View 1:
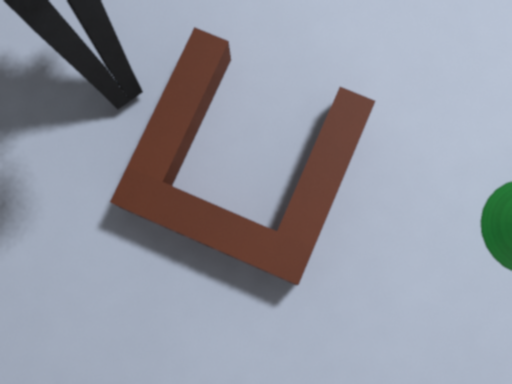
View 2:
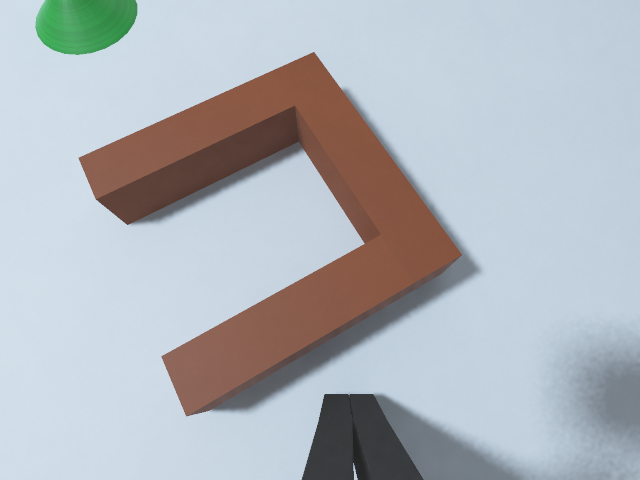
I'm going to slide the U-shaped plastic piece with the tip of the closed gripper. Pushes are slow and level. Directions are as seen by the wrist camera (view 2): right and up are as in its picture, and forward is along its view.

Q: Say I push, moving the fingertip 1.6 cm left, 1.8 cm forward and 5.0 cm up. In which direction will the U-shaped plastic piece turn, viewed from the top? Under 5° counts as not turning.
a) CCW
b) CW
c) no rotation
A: c
